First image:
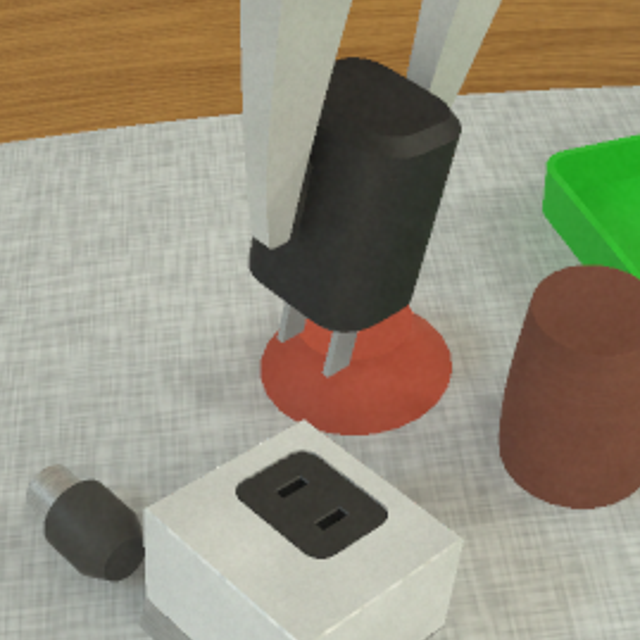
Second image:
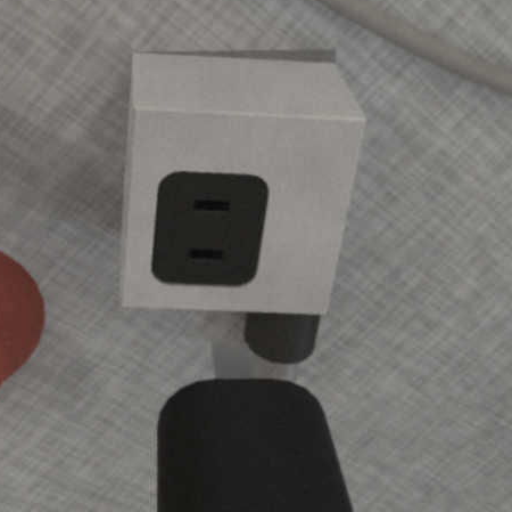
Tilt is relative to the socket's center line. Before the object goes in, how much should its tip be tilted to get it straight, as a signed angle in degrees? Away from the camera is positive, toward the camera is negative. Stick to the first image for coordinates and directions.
-3°
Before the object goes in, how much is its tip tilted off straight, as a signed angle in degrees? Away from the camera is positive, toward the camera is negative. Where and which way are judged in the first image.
+3°
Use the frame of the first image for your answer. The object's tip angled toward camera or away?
away
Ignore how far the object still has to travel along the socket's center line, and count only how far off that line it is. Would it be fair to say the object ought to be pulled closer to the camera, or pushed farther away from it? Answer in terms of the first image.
pulled
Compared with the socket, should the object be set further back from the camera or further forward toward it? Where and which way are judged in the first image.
Further forward
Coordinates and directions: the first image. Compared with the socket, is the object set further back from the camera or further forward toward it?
Further back
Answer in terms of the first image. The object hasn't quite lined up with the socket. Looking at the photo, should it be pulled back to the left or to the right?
It should be pulled back to the right.
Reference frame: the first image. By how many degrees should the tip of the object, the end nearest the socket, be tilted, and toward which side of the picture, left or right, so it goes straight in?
6° to the right
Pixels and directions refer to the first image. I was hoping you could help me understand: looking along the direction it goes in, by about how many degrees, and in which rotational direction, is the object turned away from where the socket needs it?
4° counterclockwise
